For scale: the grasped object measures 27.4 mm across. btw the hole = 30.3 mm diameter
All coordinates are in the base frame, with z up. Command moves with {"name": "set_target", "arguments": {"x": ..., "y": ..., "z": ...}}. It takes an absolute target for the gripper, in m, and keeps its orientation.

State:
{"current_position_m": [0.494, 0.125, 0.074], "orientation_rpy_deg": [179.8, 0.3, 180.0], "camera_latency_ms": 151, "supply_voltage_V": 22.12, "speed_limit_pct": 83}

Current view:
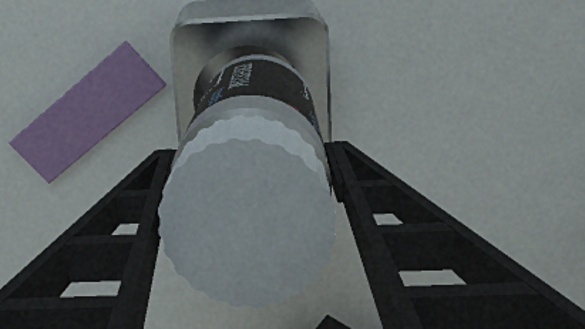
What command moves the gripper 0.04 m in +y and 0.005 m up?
{"name": "set_target", "arguments": {"x": 0.494, "y": 0.165, "z": 0.079}}
